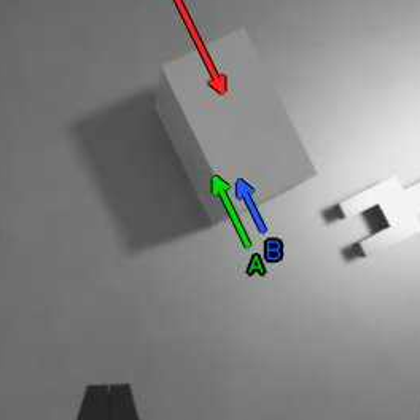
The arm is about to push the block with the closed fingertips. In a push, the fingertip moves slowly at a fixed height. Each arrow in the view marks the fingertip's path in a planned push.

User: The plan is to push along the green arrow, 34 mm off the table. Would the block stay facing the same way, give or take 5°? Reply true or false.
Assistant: false
